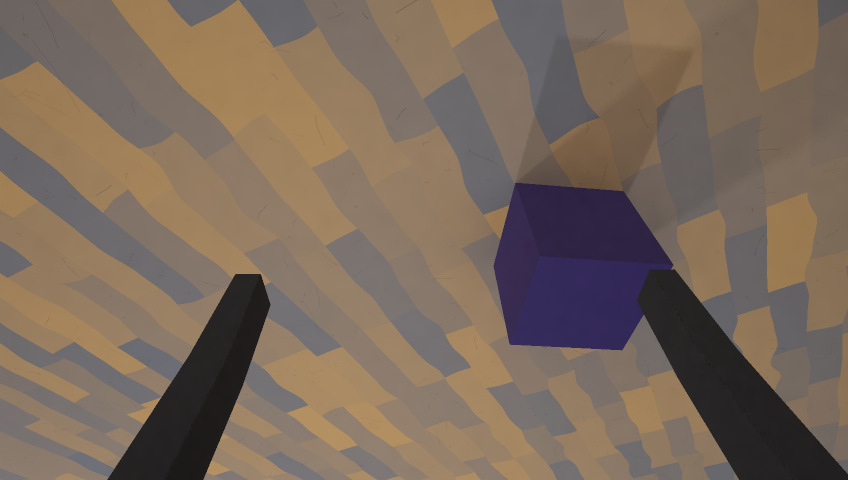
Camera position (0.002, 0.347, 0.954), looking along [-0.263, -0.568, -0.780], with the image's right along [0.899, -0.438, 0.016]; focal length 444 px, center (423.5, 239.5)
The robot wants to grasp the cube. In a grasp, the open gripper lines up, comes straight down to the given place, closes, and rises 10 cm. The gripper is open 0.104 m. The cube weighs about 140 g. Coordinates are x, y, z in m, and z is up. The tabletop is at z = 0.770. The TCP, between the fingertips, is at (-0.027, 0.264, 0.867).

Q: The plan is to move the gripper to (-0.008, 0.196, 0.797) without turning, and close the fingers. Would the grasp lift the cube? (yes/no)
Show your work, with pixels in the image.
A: Open fingertips: (428, 263) and (647, 261)
Their height above the table: 0.027 m
Way in: clear.
The fingers overlap it by 0.027 m from their tips.
Width at the pads: 0.054 m
Once gripped, the pads press on it head-on.
Weight: about 140 g
Center of mass: (568, 265), 0.002 m horizontally from the middle of where it's gripped
The pads can hold that.
Answer: yes

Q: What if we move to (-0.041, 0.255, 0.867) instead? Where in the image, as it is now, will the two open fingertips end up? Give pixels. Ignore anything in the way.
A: (248, 324) and (600, 320)

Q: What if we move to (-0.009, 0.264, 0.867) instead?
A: (322, 267) and (713, 263)
